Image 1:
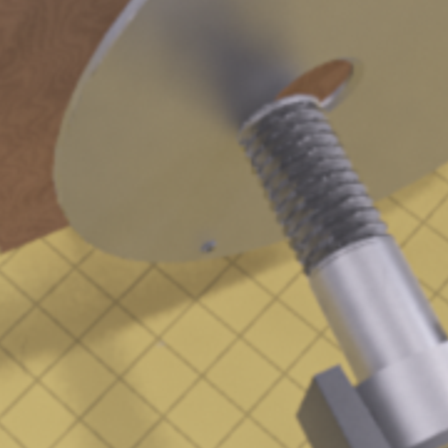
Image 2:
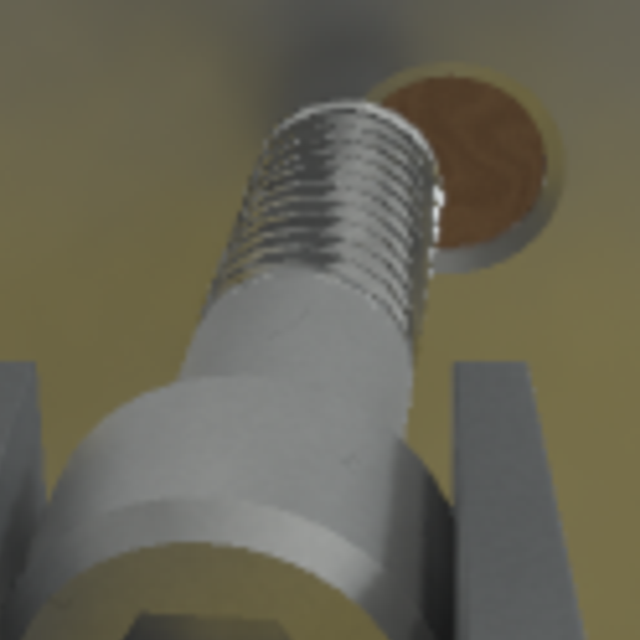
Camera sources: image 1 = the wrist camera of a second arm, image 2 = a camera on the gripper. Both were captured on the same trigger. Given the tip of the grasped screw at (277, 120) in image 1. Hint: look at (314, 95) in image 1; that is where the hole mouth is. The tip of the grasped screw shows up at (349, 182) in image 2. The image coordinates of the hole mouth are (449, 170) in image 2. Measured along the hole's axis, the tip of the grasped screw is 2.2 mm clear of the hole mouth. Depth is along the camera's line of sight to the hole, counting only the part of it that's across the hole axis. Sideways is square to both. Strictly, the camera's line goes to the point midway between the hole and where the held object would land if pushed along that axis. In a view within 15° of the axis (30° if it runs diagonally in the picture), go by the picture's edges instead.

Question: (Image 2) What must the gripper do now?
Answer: Swing the grasped screw's rear end 5° to the right, pivoting on its leading end. Move the grasped screw 10.4 mm to the right. Then guide it straight in.
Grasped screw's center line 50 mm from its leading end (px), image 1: (383, 322)
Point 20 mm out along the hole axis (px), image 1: (363, 167)
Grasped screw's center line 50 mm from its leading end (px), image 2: (276, 464)
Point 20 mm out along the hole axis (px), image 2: (453, 262)
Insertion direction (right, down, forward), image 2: [0.00, -0.34, 0.94]
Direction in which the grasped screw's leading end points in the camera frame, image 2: [0.08, -0.34, 0.94]
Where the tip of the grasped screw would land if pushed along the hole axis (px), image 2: (349, 172)
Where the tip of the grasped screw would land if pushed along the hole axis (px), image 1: (272, 113)
